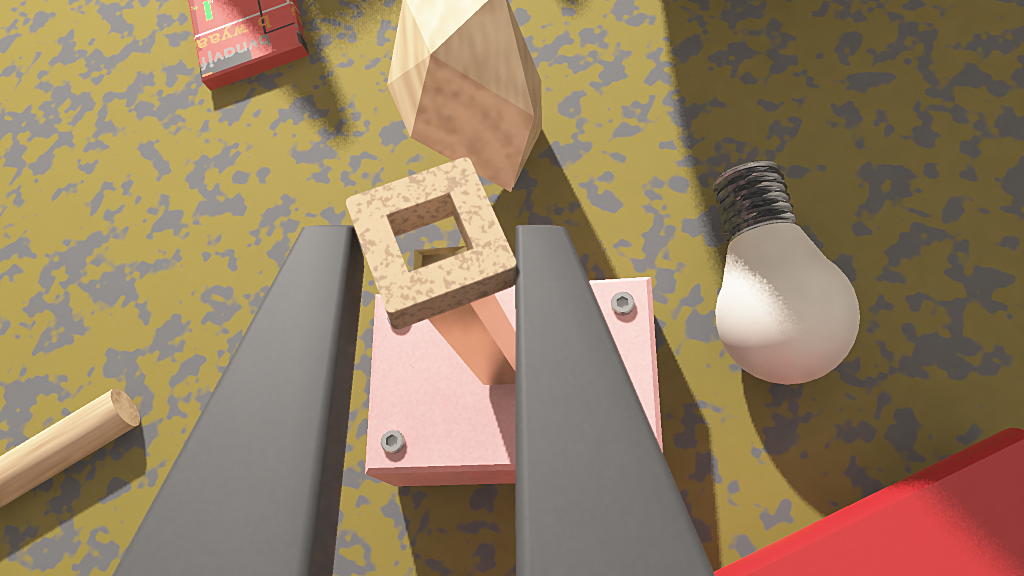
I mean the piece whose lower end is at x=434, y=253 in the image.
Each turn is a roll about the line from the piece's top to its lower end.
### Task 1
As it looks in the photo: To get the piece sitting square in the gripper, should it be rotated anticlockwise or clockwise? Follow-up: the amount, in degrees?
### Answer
clockwise, 22°

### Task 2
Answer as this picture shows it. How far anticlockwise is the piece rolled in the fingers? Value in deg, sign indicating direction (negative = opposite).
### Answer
22

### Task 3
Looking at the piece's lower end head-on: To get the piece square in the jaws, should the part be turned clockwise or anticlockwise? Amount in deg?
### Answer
anticlockwise, 22°

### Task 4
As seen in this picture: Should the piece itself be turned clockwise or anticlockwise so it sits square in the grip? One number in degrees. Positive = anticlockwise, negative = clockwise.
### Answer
-22
